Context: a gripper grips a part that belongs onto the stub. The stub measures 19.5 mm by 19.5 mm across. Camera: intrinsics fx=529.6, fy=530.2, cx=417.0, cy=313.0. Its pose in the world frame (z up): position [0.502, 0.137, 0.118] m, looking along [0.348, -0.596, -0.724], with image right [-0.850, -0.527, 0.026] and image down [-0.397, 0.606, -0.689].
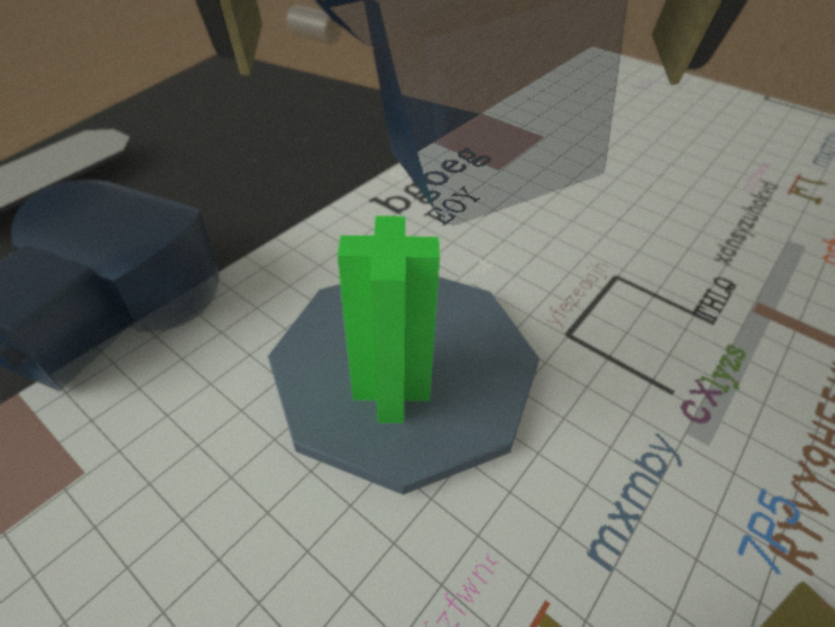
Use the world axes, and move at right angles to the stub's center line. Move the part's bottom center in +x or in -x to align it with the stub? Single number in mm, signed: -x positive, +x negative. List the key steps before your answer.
Move right ≈ -16.2 mm, along [-0.88, -0.48, 0.00]
Move away from the camera ≈ 7.8 mm, along [0.48, -0.88, 0.00]
x: -16.2 × -0.88 + 7.8 × 0.48 = 18.0 mm
Answer: -18.0
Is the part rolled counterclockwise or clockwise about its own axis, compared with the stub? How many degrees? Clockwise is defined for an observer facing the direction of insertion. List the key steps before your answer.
Across its bottom, its midline runs from [414, 185] to [562, 137]
Matched to the stub, that would run from [409, 170] to [573, 150]
So it's rolled about 20° counterclockwise
Answer: counterclockwise, 20 degrees
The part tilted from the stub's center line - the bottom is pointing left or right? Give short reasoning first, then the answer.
Bottom at [490, 160]
20 mm back along its center line: [484, 14]
If it were straight, that would be at [511, 13]
The difference has a component of 26.1 px left
At about 8.19 px/mm, that's 26.1 / 8.19 = 3.2 mm
Its top leans asin(3.2 / 20) = 9° that way, so its bottom points right
Answer: right
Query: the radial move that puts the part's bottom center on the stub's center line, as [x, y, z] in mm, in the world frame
[18.0, 0.9, 0.0]
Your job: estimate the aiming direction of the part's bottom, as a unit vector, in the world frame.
[-0.14, -0.08, -0.99]
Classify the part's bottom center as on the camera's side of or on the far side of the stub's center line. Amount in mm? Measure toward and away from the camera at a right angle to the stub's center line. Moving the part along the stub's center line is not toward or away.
camera's side, 7.8 mm
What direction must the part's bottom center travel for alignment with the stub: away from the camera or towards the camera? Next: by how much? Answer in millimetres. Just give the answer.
away, 7.8 mm
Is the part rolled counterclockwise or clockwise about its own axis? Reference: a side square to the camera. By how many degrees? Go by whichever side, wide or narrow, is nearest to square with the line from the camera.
counterclockwise, 25 degrees
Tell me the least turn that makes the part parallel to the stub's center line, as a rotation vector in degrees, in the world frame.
[4, -8, 0]
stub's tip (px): [389, 245]
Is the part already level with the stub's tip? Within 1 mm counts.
no
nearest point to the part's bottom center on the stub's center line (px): [387, 129]
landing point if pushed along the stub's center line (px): [474, 278]
